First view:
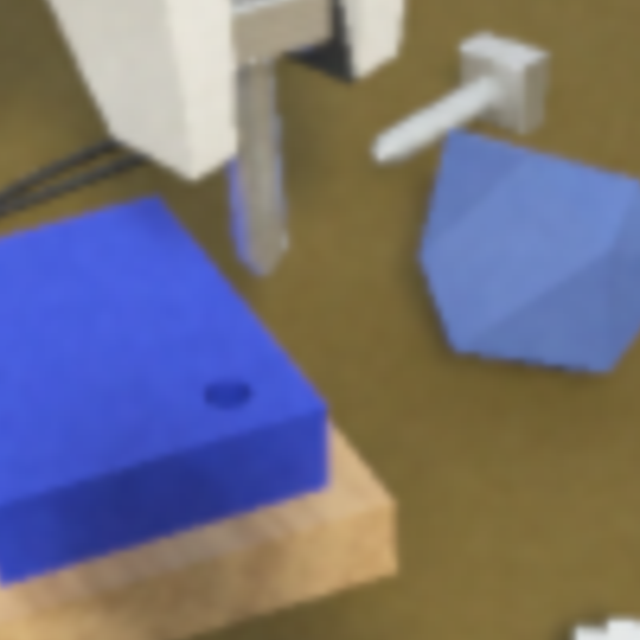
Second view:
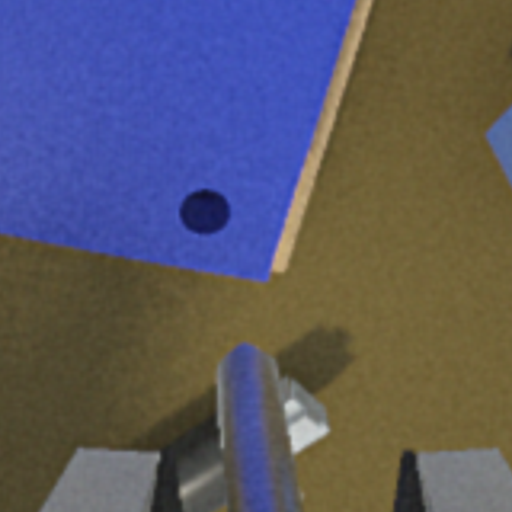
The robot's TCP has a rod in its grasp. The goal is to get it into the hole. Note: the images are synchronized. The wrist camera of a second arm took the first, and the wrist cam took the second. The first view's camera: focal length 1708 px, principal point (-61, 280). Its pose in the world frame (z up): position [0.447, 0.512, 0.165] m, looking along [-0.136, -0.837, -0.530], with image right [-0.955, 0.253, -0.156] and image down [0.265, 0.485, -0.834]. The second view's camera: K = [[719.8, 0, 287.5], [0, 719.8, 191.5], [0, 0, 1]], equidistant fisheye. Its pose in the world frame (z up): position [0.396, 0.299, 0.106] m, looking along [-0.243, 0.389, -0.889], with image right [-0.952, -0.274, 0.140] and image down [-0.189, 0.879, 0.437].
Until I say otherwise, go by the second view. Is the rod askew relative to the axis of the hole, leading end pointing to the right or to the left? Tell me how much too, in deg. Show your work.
Leading end at (244, 350)
20 mm back along its center line: (263, 494)
If it were straight, that would be at (266, 497)
The difference has a component of 3.0 px to the left
At about 12.05 px/mm, that's 3.0 / 12.05 = 0.2 mm
Its back end leans asin(0.2 / 20) = 1° that way, so its leading end points to the right
So: Right, 1 deg

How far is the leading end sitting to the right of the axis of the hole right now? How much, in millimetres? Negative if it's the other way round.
2.6

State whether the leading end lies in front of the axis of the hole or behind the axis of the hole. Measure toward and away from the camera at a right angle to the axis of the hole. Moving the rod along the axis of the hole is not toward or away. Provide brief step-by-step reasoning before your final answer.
The second view: leading end at (244, 350), hole at (205, 212)
The first view: leading end at (264, 272), hole at (227, 393)
Let g be the gap along the axis, d the offset away from the second view's camera, and s the offset to the right in the second view
s ≈ 2.6 mm
In the second view it looks 14.7 mm out along the axis: 0.46 g + 0.89 d - 0.03 s = 14.7
In the first view it looks 14.8 mm out along the axis: 0.8 g - 0.47 d + 0.38 s = 14.8
Solving: g = 20.7 mm, d = 5.9 mm
So: Behind
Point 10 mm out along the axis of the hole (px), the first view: (222, 332)
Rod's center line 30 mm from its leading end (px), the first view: (244, 54)
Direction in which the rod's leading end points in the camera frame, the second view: [-0.13, -0.42, 0.90]
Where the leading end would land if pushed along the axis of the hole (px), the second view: (230, 250)
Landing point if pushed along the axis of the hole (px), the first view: (272, 404)

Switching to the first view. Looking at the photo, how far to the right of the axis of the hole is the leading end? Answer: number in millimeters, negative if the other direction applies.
5.8

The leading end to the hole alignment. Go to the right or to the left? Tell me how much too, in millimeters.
Left, 5.8 mm
